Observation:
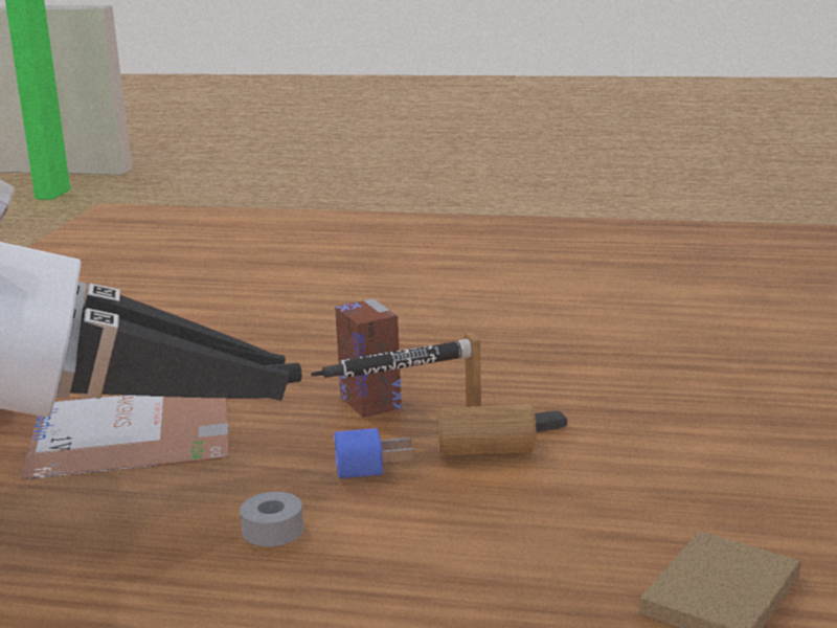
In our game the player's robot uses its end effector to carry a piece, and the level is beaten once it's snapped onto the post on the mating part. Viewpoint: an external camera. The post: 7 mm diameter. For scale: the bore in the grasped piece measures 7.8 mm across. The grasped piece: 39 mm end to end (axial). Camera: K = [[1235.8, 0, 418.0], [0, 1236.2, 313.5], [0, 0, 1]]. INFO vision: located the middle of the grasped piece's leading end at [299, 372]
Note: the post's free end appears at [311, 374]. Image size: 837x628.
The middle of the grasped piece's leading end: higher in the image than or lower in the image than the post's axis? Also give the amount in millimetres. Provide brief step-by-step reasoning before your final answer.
Leading end at [299, 372], post at [311, 374]
Gap along the axis ≈ 7.1 mm
Pushed straight on, it lands at [311, 370]
Its miss has a component of 4.3 px toward the top of the picture
Scale that way ≈ 1.79 px/mm
Offset = 4.3 / 1.79 = 2.4 mm
Answer: Higher, 2.4 mm
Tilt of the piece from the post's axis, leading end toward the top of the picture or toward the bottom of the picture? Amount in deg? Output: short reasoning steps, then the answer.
Leading end at [299, 372]
10 mm back along its center line: [281, 373]
If it were straight, that would be at [281, 375]
The difference has a component of 1.2 px toward the top of the picture
At about 1.81 px/mm, that's 1.2 / 1.81 = 0.7 mm
Its back end leans asin(0.7 / 10) = 4° that way, so its leading end points toward the bottom of the picture
Answer: Down, 4 degrees
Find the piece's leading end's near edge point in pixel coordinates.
[302, 371]
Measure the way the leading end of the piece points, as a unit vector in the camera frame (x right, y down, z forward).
[0.92, -0.07, 0.38]
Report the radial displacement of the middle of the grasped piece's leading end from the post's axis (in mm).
4.3 mm
